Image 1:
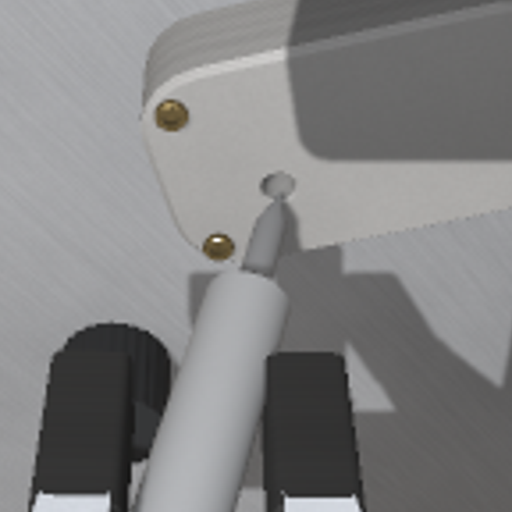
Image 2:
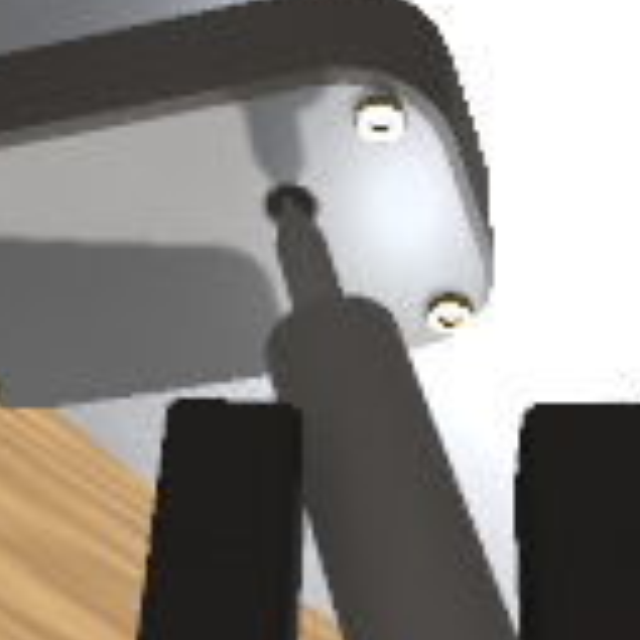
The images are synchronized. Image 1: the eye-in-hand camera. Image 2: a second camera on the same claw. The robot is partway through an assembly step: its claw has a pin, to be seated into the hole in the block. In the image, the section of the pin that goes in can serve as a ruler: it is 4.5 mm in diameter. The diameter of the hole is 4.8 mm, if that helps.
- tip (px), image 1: (280, 195)
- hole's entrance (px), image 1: (278, 188)
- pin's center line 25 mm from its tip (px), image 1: (240, 325)
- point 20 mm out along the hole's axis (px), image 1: (285, 287)
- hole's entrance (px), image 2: (289, 206)
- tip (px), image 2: (286, 199)
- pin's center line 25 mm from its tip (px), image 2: (343, 379)
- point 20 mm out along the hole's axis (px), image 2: (275, 359)
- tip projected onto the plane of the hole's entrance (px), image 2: (286, 198)
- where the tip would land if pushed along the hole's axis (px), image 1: (279, 194)

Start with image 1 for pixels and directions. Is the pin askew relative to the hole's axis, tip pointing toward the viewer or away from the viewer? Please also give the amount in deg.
2° toward

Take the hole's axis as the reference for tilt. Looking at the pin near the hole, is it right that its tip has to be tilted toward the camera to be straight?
No

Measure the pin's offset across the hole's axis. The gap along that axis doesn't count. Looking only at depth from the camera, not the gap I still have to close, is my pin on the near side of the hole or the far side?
It's on the far side.

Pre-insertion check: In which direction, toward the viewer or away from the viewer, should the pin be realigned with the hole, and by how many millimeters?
Toward the viewer, 1 mm

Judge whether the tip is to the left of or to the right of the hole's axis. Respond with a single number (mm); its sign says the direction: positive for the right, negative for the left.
0

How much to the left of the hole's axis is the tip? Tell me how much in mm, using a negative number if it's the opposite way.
0

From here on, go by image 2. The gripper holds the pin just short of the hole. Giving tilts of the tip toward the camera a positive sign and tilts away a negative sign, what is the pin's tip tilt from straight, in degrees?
-5°

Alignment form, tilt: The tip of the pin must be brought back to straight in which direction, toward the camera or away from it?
The tip must be brought back 5° toward the camera.
